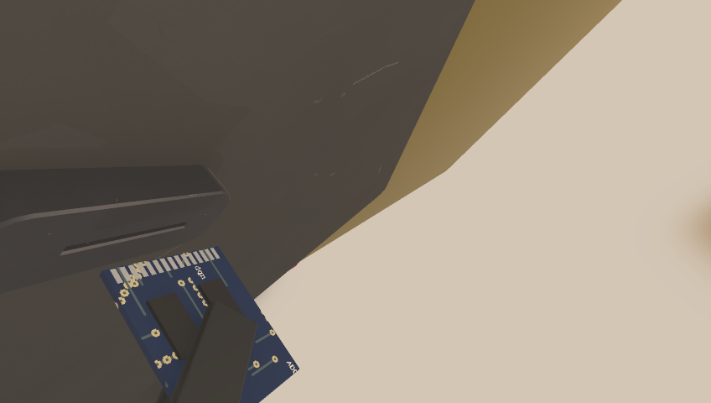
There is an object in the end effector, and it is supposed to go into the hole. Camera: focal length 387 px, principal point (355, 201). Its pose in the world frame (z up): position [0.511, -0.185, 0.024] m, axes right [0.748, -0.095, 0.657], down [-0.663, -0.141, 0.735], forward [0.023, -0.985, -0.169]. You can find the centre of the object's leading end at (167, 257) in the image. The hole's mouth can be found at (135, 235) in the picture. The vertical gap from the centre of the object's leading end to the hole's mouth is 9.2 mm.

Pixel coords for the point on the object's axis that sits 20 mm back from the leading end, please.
(209, 325)
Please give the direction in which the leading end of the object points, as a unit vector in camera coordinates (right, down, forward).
[-0.61, -0.76, 0.23]
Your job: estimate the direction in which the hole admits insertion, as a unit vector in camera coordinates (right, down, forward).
[-0.66, -0.73, 0.17]
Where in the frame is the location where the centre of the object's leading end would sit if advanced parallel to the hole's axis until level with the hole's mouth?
(146, 229)
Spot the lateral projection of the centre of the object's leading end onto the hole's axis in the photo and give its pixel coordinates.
(157, 264)
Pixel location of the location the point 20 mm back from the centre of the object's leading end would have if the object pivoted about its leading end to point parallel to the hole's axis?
(215, 321)
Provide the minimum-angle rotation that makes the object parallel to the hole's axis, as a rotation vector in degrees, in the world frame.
[4, 3, 0]
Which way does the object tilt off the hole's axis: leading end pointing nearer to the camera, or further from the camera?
further
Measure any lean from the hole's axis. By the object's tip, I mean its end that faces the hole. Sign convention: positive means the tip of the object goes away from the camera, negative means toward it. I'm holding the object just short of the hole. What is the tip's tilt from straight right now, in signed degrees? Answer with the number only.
2
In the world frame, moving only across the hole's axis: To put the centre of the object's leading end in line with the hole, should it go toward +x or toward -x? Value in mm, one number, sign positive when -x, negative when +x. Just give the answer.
2
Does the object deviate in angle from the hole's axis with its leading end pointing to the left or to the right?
right
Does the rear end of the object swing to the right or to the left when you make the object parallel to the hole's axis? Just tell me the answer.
right
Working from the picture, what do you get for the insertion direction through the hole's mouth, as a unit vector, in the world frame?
[0.00, 0.00, -1.00]
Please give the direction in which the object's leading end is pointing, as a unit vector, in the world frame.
[0.06, -0.06, -1.00]
